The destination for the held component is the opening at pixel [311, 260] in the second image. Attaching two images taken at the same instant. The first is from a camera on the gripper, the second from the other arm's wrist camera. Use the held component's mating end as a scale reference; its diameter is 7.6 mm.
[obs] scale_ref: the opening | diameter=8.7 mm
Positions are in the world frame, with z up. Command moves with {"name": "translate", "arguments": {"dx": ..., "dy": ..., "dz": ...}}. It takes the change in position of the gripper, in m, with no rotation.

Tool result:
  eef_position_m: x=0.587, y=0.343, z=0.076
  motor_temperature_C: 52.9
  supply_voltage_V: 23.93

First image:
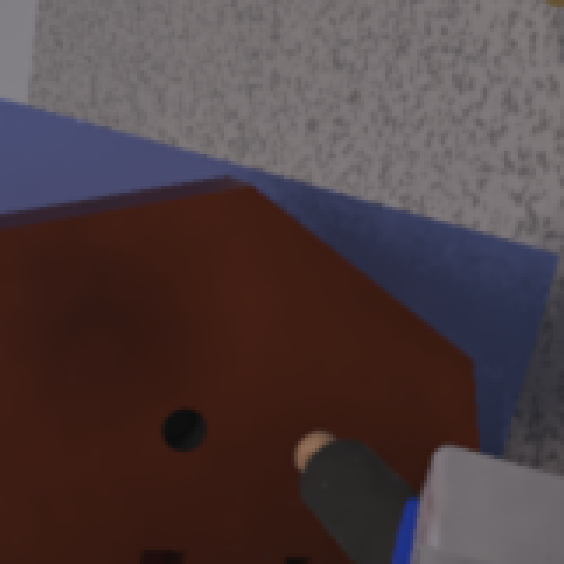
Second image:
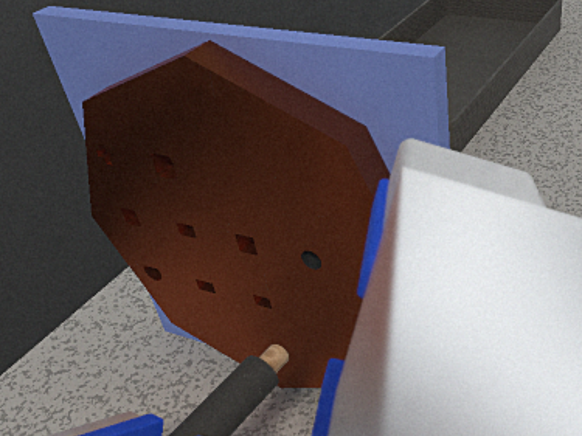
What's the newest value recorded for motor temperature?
52.9 C
